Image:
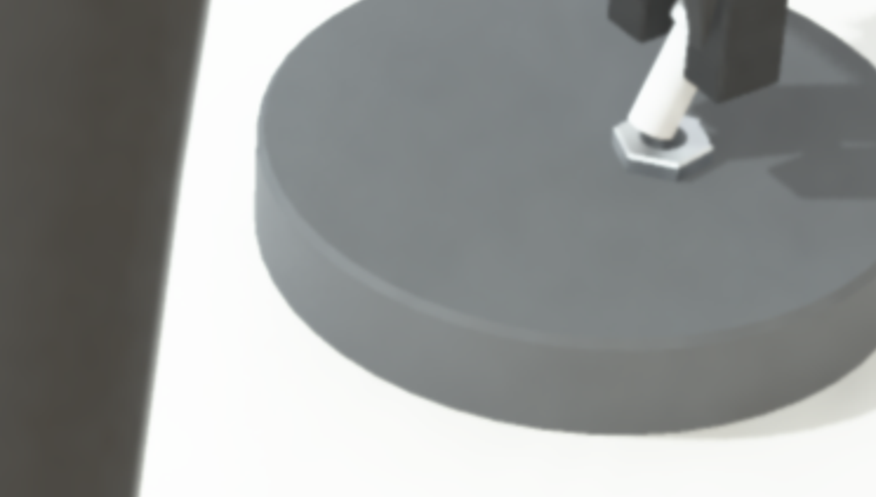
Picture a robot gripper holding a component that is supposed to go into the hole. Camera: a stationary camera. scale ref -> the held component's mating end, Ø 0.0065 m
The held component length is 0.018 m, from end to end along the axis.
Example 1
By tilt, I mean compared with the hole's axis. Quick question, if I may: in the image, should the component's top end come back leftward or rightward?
It should come back 19° leftward.
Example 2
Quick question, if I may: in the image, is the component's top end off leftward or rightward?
It is off 19° rightward.
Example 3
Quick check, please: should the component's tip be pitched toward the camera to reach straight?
No
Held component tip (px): (650, 127)
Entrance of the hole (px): (663, 136)
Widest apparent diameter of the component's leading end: 47 px
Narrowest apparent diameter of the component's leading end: 15 px
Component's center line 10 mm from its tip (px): (681, 66)
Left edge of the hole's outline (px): (638, 133)
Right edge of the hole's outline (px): (687, 138)
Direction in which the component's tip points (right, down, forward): [-0.35, 0.86, 0.36]
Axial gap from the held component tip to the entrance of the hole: 1.5 mm
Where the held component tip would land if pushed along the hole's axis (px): (649, 135)
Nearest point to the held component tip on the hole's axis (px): (664, 127)
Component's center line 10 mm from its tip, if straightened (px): (656, 68)
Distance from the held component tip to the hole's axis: 1.9 mm
